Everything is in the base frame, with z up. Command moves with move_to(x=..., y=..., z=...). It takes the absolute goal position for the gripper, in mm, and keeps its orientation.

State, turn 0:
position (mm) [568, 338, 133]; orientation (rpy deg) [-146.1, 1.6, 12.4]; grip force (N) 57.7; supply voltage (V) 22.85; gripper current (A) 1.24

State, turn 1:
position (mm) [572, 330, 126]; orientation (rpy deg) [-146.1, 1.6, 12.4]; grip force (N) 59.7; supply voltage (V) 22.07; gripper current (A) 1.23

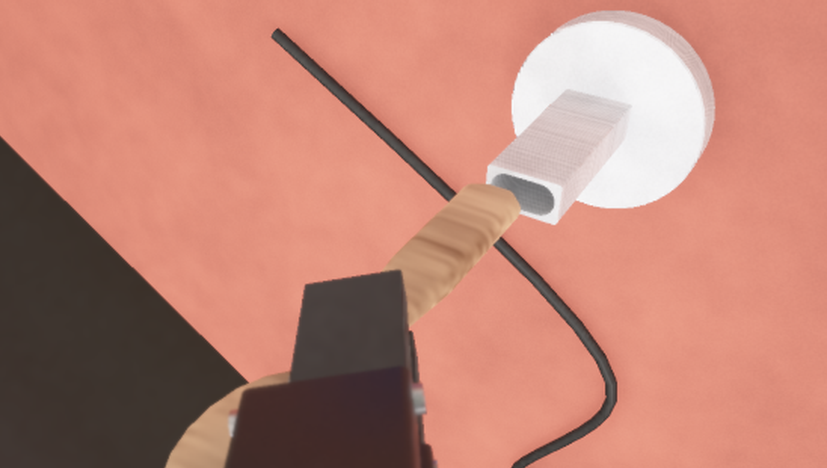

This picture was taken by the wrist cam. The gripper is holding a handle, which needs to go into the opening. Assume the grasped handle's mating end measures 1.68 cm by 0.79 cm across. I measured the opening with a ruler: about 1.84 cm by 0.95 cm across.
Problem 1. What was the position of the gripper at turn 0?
[568, 338, 133]
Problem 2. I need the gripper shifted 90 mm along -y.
move_to(x=572, y=240, z=126)
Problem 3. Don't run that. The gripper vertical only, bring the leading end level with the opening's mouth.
move_to(x=572, y=330, z=123)
